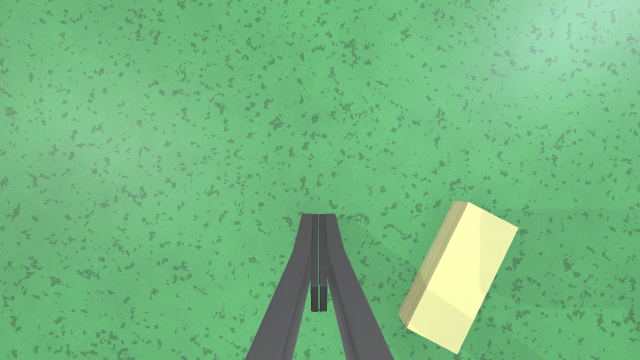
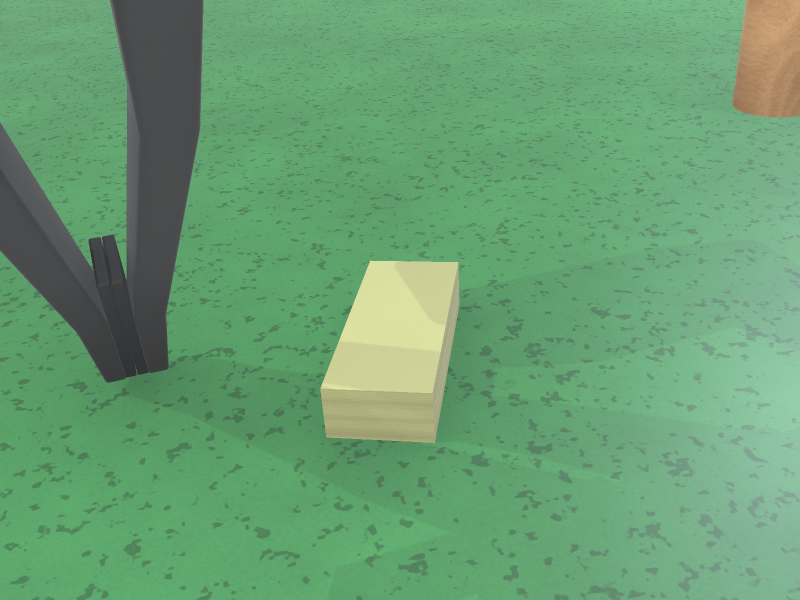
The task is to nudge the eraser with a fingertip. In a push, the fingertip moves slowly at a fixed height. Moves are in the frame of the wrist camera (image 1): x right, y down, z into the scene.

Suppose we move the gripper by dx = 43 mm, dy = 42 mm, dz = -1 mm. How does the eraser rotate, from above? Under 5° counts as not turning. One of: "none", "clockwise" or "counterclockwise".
counterclockwise
